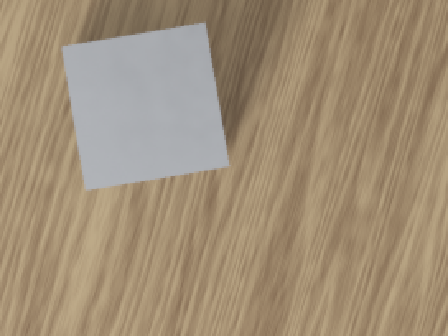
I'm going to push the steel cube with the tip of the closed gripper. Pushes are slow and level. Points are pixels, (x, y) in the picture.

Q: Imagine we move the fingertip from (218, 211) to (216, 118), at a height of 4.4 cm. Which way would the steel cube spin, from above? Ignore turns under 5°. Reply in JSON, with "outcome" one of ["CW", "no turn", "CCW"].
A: {"outcome": "CCW"}
